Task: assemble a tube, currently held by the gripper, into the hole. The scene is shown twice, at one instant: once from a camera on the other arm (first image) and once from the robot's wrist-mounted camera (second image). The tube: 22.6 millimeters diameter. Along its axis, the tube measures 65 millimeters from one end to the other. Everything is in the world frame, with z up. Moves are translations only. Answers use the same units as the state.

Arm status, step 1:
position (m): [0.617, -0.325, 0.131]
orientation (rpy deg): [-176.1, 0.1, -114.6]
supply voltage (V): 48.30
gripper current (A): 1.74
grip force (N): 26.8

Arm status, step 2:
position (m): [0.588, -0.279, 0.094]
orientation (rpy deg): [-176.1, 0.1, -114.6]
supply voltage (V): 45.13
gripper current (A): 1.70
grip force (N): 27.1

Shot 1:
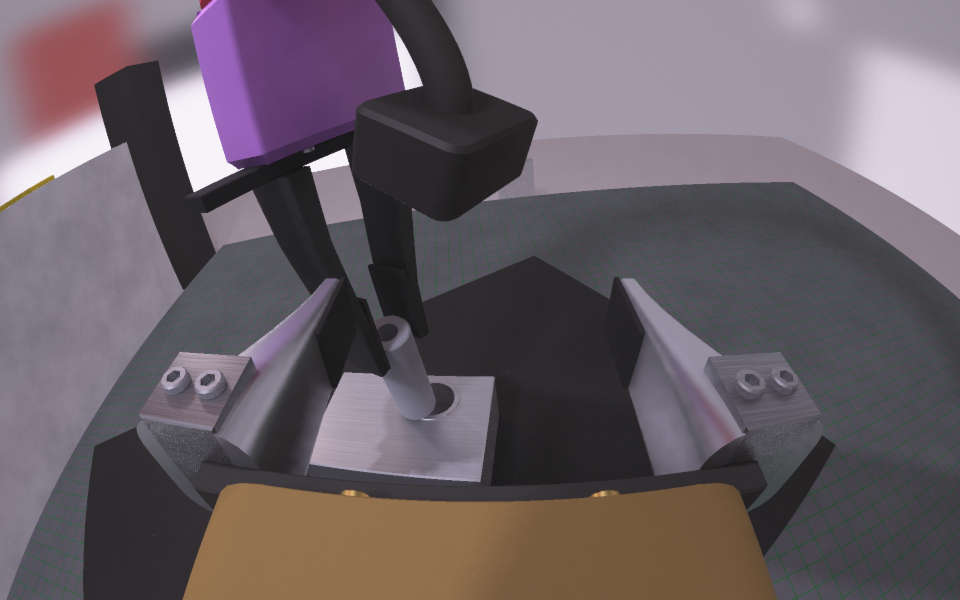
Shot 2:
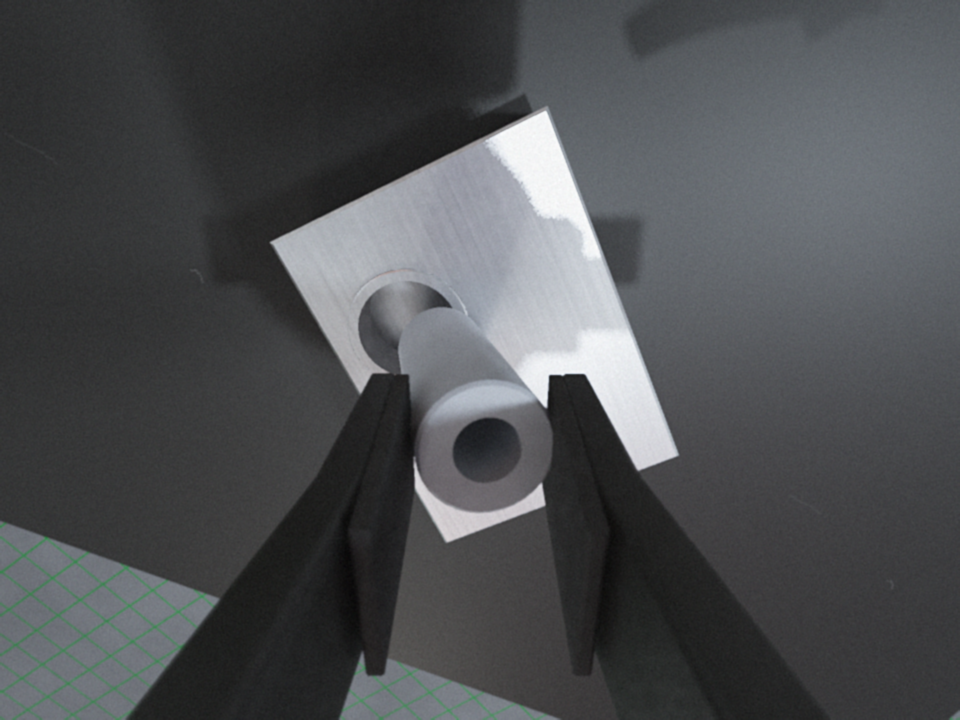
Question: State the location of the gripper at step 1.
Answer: [0.617, -0.325, 0.131]
